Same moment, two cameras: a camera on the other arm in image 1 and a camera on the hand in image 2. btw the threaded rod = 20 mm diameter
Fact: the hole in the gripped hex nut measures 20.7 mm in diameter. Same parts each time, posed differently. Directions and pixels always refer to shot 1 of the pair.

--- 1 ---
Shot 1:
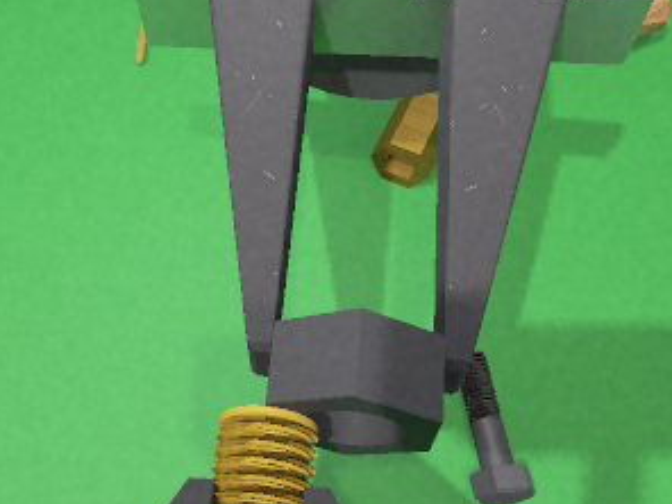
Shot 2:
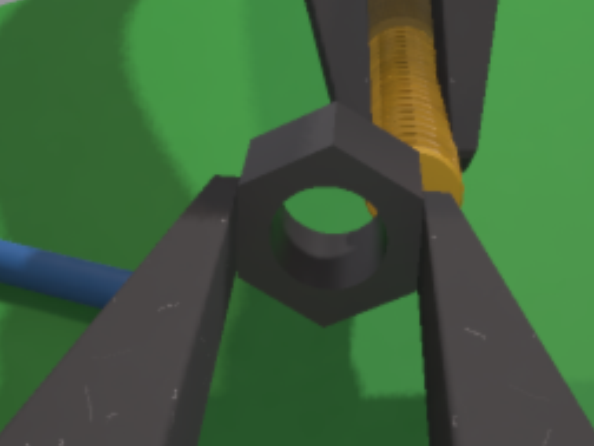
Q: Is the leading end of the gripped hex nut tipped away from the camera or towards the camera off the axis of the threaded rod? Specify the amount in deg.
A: 0 degrees
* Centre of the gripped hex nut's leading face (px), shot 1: (350, 429)
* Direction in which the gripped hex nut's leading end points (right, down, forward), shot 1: [-0.14, 0.88, -0.45]

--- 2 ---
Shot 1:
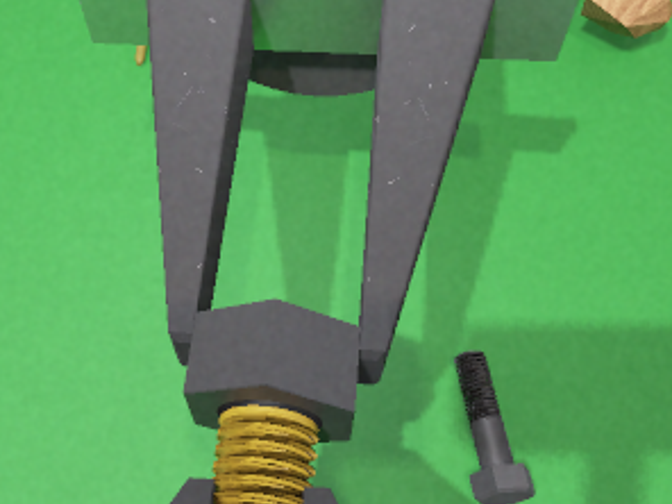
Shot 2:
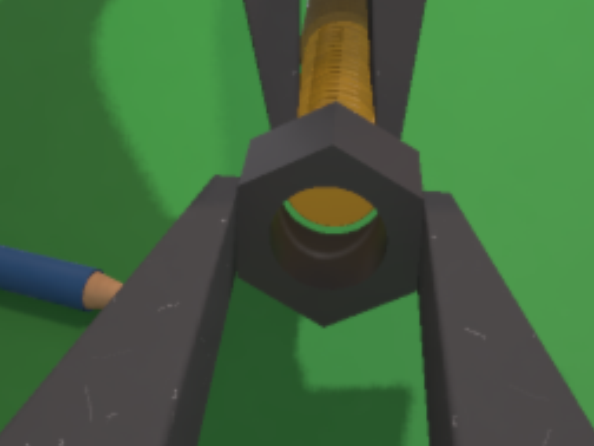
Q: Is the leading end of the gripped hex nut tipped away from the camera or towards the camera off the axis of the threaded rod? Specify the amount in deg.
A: 0 degrees
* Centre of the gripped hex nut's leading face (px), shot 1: (269, 418)
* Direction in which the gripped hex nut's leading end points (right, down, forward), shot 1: [-0.14, 0.88, -0.45]

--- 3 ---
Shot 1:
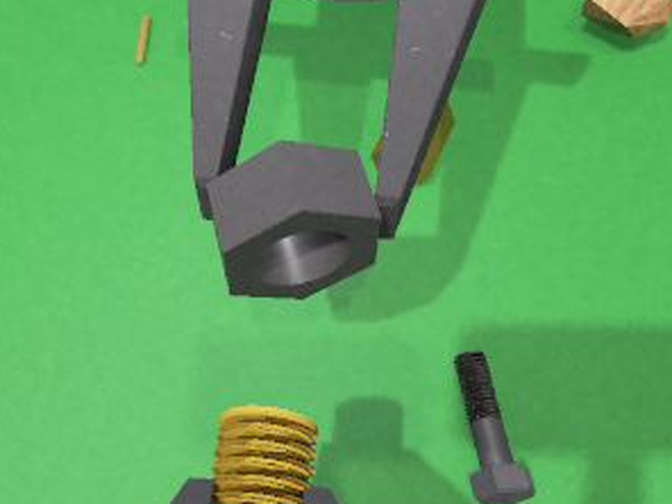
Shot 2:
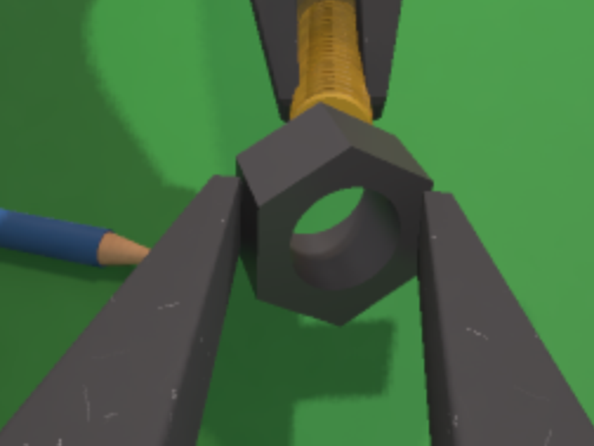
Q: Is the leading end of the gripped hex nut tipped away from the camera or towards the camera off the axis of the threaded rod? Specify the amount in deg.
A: Towards, 2 degrees
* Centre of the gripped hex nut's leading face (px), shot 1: (302, 259)
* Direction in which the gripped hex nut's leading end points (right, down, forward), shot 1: [0.19, 0.85, -0.49]

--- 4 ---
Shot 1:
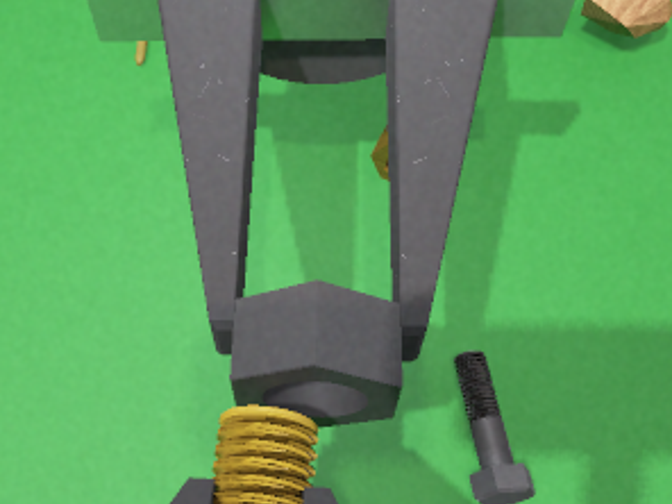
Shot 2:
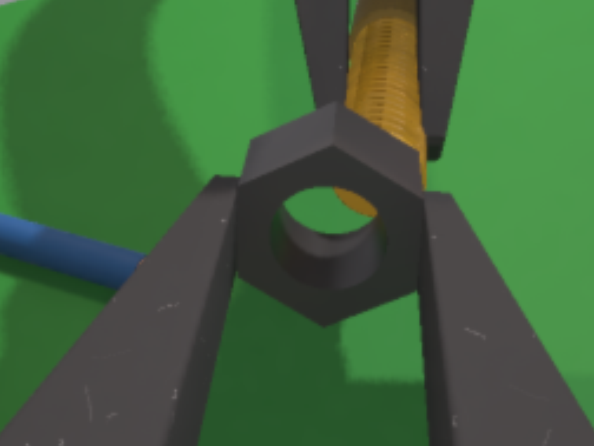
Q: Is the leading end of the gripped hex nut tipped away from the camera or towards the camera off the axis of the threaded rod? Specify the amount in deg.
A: 0 degrees
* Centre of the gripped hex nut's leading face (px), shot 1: (314, 400)
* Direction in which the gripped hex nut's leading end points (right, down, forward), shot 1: [-0.08, 0.89, -0.46]

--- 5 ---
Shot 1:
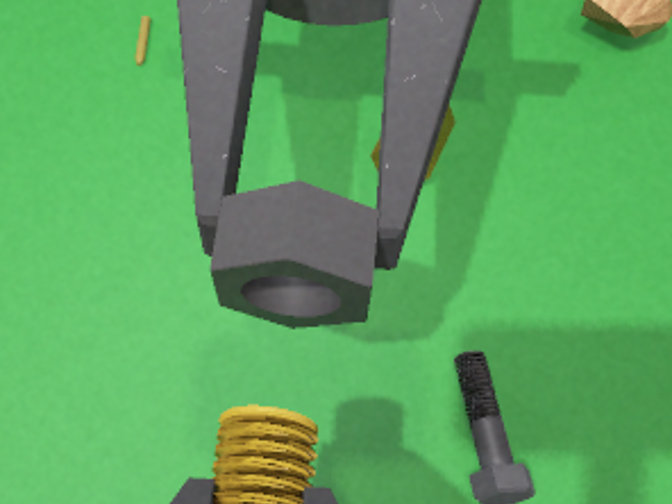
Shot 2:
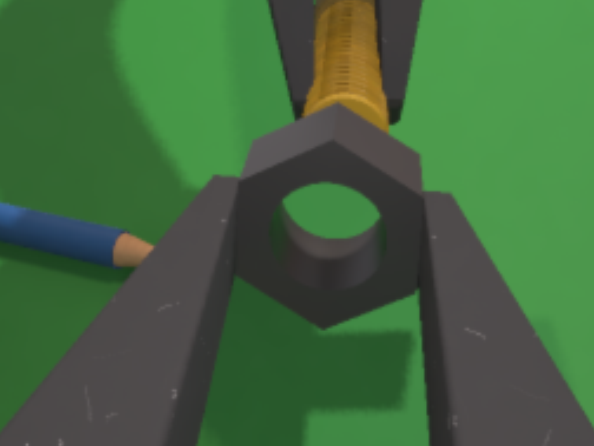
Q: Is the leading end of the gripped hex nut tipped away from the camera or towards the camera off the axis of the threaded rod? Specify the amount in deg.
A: Away, 3 degrees
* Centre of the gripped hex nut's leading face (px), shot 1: (290, 297)
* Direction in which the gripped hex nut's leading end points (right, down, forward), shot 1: [-0.16, 0.90, -0.40]
